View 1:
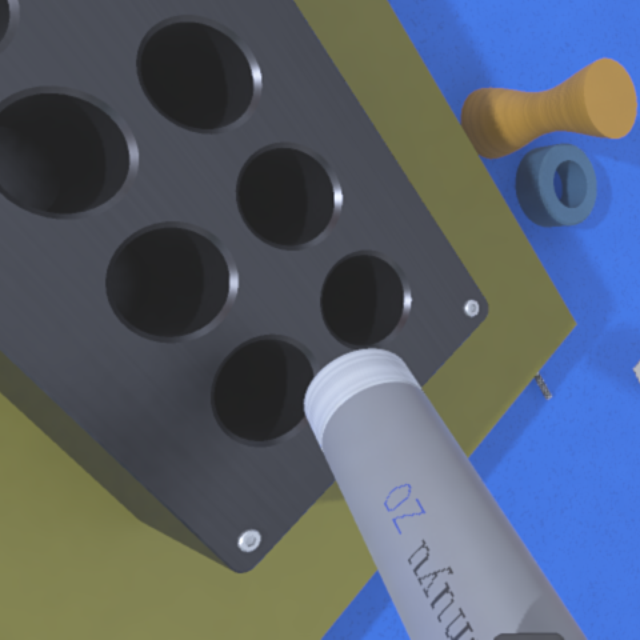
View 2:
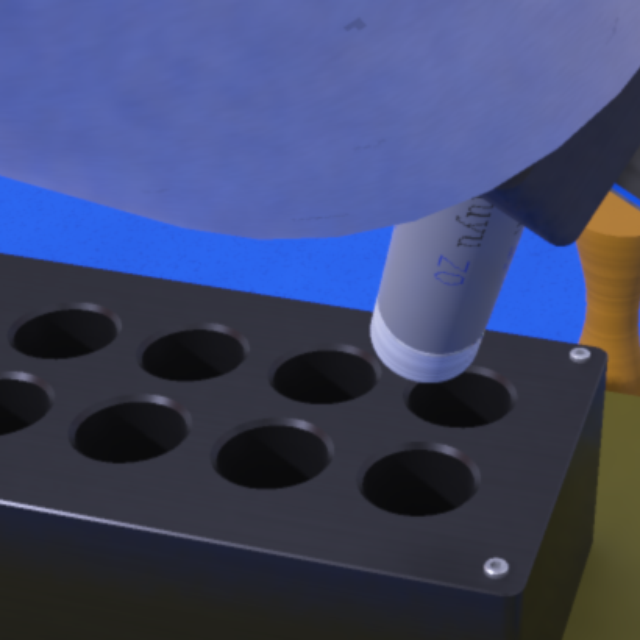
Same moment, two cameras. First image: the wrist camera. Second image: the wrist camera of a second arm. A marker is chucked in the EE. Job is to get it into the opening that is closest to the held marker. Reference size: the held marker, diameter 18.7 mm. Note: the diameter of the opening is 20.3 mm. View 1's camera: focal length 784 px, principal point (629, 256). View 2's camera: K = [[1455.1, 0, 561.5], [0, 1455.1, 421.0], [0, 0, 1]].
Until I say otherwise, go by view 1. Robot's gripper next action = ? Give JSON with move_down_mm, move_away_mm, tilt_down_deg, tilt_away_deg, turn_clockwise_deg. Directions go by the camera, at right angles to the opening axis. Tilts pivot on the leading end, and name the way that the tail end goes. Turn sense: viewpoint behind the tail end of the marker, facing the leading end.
{"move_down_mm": 2.8, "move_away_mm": -2.1, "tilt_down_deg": -30, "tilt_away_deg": 1, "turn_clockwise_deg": 0}
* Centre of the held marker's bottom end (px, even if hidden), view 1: (356, 389)
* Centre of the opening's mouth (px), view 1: (269, 390)
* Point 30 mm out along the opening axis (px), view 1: (349, 405)
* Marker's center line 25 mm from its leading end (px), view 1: (408, 480)
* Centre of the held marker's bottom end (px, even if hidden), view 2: (424, 336)
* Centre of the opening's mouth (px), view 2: (418, 477)
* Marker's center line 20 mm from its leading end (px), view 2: (442, 276)
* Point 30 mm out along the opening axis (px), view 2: (417, 336)
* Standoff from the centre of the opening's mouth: 27.8 mm
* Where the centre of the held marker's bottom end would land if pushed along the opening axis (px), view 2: (424, 466)
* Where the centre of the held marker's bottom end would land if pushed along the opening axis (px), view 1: (283, 378)
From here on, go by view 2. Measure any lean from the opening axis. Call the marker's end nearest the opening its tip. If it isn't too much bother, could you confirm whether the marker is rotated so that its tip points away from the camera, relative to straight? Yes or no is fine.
Yes
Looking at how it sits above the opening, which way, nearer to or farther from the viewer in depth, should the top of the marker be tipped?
Away from the viewer
